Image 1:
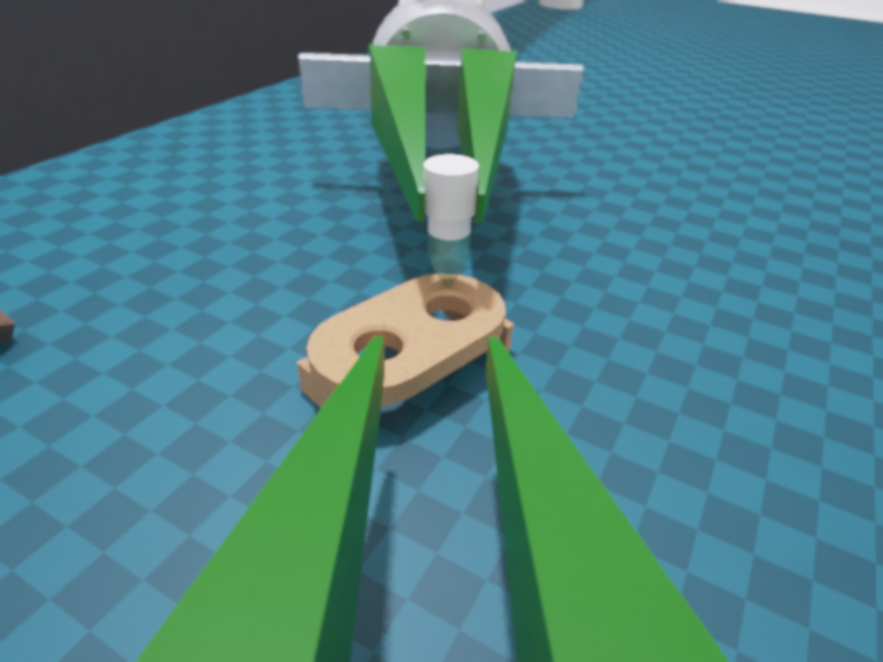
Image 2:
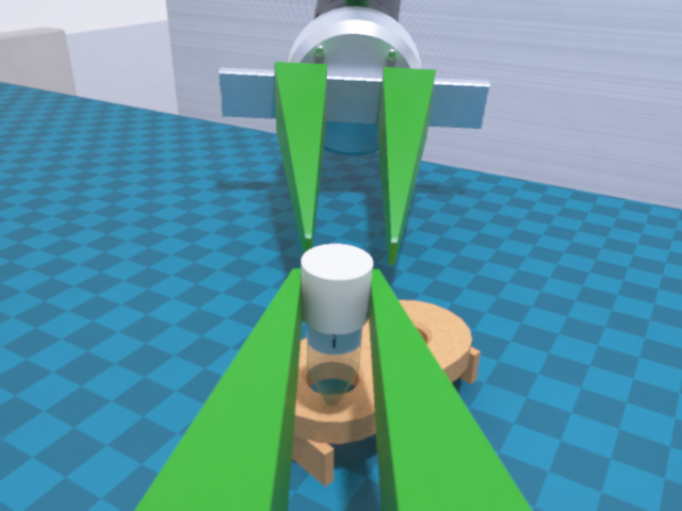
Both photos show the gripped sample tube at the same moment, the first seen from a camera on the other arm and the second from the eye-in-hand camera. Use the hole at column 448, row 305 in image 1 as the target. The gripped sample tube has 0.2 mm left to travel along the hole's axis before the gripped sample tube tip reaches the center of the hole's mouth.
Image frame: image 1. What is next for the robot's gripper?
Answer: Shift the gripped sample tube 0.07 cm to the right and 1.18 cm toward the viewer. Then guide it straight in.
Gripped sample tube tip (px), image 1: (447, 285)
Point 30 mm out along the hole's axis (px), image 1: (453, 223)
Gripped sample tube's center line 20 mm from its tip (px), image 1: (449, 232)
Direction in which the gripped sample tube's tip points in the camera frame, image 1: [-0.02, 0.81, 0.58]
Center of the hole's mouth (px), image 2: (332, 374)
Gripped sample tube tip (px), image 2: (331, 401)
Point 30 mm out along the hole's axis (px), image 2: (333, 281)
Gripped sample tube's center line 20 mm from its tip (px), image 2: (334, 340)
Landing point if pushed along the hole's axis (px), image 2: (331, 402)
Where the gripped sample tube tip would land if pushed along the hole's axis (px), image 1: (447, 285)
